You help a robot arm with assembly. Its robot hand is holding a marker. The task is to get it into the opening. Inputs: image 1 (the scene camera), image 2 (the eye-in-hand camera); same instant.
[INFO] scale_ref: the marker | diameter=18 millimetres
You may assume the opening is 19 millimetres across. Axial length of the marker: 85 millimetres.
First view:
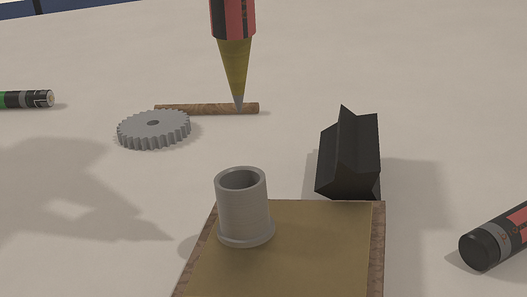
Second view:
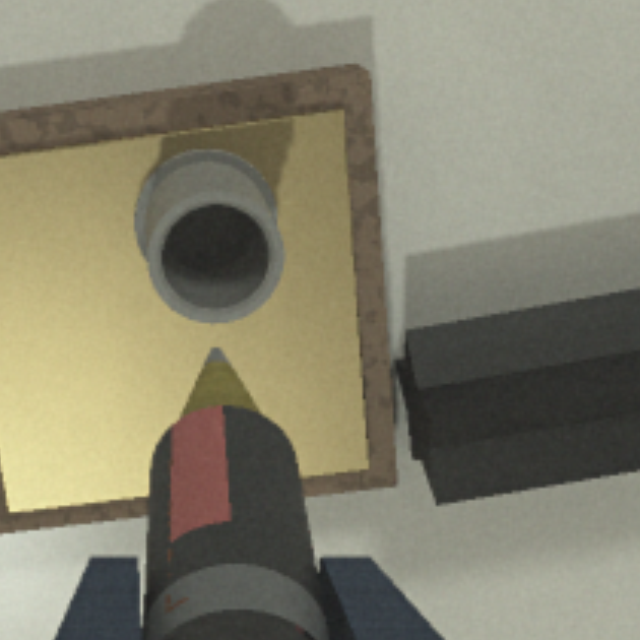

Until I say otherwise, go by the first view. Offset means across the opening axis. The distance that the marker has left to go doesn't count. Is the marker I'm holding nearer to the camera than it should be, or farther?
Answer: It's nearer than it should be.
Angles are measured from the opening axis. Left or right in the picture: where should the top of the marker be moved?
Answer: Left
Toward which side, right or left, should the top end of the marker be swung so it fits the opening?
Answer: left
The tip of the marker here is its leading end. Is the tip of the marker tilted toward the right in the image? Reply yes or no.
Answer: no
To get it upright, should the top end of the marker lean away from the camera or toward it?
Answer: away
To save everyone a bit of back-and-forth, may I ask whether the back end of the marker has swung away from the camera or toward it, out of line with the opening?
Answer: Toward
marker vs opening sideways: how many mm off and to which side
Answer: 4 mm, right
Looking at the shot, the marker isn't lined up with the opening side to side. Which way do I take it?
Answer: Left
